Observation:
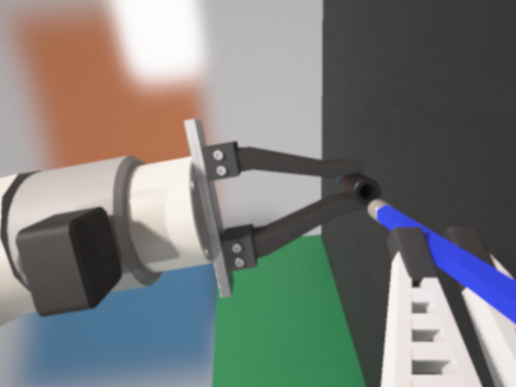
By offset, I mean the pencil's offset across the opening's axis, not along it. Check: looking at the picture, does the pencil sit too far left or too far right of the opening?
Too far left
